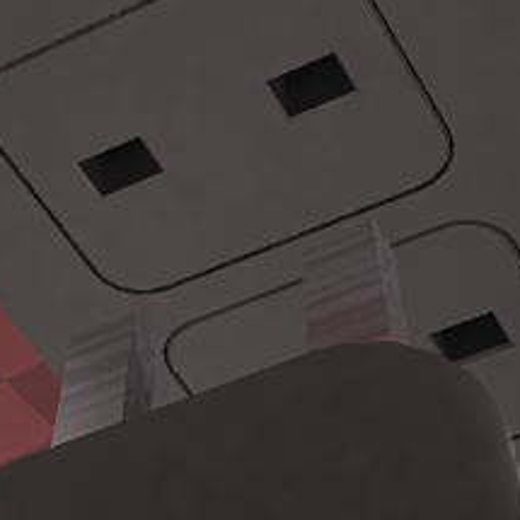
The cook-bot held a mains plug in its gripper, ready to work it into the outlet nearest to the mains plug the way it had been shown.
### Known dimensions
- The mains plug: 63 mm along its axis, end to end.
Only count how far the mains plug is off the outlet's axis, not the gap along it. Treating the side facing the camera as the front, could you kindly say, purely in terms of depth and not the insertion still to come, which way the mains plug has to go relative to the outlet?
Toward the back
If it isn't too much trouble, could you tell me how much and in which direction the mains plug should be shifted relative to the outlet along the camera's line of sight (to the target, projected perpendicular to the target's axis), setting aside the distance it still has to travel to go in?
0.7 mm away from the camera
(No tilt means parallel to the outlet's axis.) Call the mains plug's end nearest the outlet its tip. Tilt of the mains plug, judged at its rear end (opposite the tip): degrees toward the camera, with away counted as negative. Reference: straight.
2.8°
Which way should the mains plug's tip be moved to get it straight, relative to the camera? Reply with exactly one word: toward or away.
toward
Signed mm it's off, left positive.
-1.2 mm
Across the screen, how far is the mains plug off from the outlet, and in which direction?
1.2 mm to the right
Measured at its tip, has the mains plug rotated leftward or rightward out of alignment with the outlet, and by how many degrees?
Rightward, 1.5°
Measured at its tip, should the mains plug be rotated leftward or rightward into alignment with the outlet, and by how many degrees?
Leftward, 1.5°
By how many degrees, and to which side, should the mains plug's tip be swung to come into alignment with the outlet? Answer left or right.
1.5 degrees, left
